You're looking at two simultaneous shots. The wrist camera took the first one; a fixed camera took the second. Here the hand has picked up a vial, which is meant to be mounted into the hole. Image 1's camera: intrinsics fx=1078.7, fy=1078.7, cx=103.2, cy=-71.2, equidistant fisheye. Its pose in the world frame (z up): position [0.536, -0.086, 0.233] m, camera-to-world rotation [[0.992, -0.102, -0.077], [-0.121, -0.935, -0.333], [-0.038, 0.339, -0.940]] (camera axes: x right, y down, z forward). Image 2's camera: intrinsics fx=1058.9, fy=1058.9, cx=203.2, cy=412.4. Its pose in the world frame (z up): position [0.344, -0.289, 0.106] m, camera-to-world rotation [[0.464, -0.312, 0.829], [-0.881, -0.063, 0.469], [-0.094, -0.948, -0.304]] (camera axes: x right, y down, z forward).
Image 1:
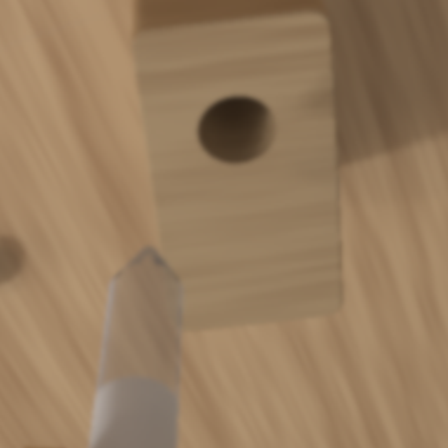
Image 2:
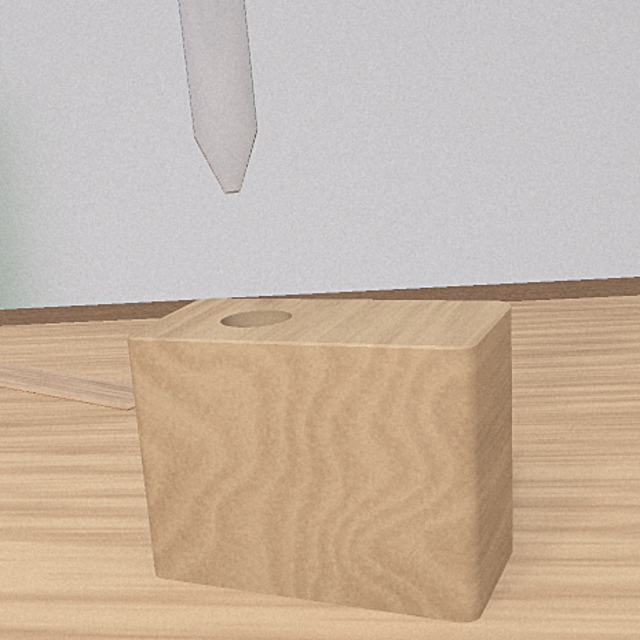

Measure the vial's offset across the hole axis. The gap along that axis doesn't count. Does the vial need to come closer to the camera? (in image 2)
No.

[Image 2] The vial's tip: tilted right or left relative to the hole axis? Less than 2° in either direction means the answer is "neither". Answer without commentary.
neither
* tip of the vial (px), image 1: (149, 252)
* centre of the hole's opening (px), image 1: (237, 130)
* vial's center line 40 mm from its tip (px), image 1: (135, 419)
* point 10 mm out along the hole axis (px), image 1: (240, 157)
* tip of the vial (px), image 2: (232, 192)
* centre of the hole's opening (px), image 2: (256, 318)
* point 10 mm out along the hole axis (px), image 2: (252, 271)
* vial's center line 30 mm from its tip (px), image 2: (213, 23)
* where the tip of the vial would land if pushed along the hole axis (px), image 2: (244, 340)
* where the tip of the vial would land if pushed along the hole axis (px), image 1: (149, 163)

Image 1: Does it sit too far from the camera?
Yes.

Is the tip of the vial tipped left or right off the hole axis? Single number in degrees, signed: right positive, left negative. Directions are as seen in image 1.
3

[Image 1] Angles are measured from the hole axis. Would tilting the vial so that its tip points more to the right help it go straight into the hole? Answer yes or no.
no
